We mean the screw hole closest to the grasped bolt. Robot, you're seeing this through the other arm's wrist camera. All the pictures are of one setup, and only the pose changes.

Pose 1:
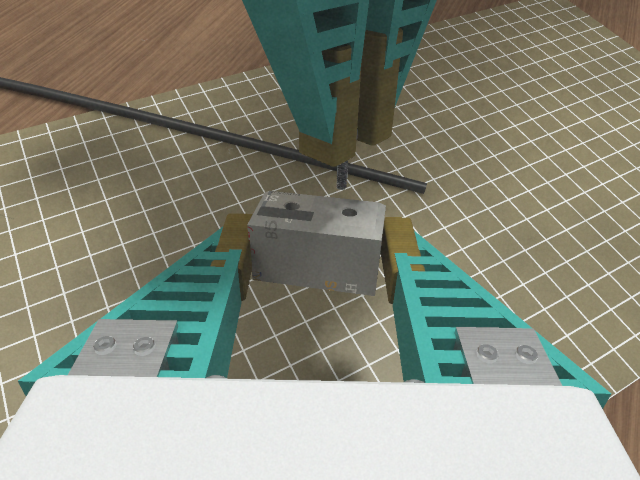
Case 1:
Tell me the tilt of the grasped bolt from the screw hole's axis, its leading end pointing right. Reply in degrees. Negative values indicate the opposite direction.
0
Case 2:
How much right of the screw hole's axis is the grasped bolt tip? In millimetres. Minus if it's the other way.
-2.7
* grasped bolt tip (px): [341, 187]
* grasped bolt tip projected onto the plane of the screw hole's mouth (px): [340, 208]
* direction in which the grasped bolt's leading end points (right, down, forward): [-0.01, 0.80, 0.60]

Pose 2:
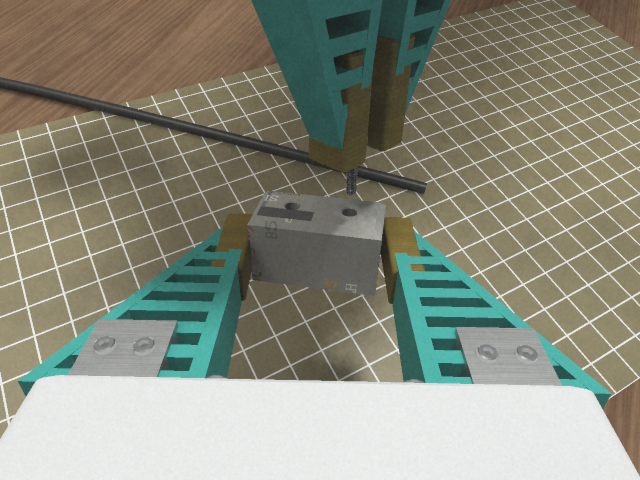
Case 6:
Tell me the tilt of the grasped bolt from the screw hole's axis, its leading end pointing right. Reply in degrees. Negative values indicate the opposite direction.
0
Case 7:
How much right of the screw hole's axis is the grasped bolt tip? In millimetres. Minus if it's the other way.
0.0
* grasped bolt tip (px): [350, 192]
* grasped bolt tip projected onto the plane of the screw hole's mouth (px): [349, 211]
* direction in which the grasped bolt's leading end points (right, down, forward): [-0.01, 0.80, 0.60]
